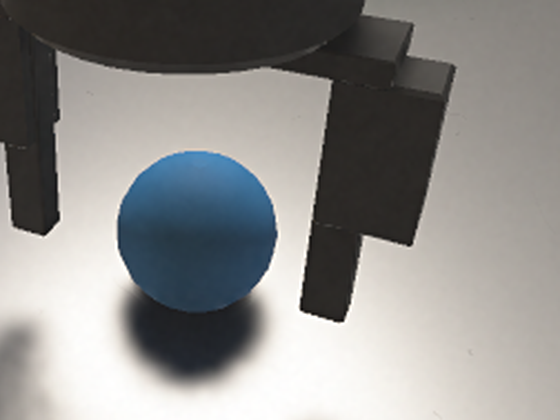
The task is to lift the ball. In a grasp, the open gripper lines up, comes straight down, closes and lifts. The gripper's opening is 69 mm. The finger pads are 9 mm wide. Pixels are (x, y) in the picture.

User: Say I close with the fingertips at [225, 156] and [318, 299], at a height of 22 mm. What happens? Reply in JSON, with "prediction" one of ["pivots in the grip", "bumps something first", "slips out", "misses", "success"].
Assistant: {"prediction": "slips out"}
